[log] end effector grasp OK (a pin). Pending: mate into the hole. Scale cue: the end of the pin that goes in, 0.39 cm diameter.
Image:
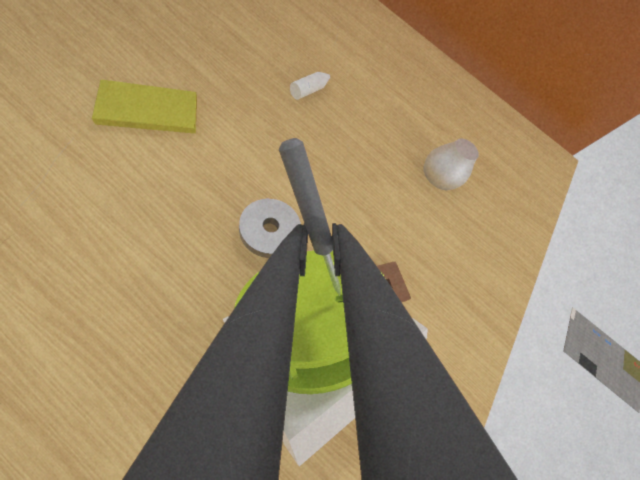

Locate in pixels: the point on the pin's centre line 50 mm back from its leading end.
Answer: (314, 217)

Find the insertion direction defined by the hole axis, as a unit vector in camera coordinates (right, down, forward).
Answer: [0.13, 0.85, 0.51]

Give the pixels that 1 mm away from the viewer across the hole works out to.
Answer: 1.2

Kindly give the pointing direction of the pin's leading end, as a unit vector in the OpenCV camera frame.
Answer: [0.27, 0.82, 0.51]

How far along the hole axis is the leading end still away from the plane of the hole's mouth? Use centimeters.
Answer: 0.5 cm

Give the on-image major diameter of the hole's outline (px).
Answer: 11 px

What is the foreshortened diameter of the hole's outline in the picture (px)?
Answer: 8 px

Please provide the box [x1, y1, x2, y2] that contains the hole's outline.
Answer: [334, 294, 345, 302]

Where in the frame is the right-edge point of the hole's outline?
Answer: (345, 297)

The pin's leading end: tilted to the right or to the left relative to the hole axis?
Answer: right

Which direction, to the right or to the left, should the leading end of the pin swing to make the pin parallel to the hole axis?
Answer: left

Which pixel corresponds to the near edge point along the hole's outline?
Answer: (340, 302)

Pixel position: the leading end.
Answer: (339, 295)

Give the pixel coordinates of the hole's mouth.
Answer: (340, 298)

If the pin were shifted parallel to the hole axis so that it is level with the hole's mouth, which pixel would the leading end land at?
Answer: (340, 301)
